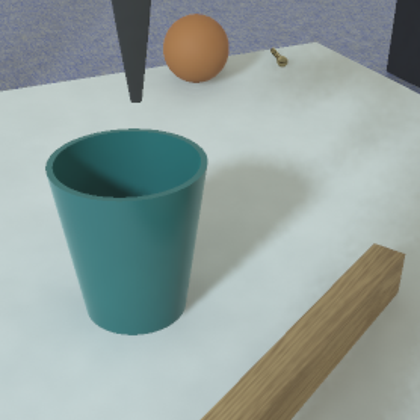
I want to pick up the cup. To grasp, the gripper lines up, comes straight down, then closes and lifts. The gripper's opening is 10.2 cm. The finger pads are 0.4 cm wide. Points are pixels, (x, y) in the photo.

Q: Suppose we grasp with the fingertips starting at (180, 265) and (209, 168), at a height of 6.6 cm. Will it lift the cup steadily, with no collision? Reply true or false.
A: false
